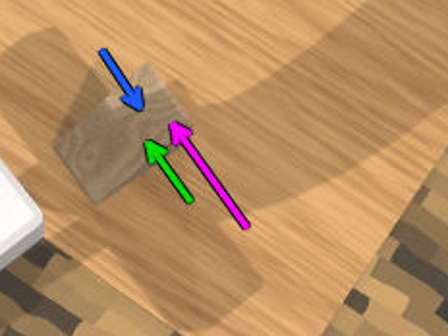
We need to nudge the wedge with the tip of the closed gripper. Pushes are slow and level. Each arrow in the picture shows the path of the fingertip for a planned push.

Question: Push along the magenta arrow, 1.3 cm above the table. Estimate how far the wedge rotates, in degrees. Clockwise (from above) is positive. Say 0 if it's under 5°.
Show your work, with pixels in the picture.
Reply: The push goes from (246, 226) to (173, 125).
In the picture, it goes mostly up.
The center of mass is at (133, 130).
The push's line passes right of the center of mass.
Pushing up, right of the center of mass, turns it counterclockwise.
Answer: -28
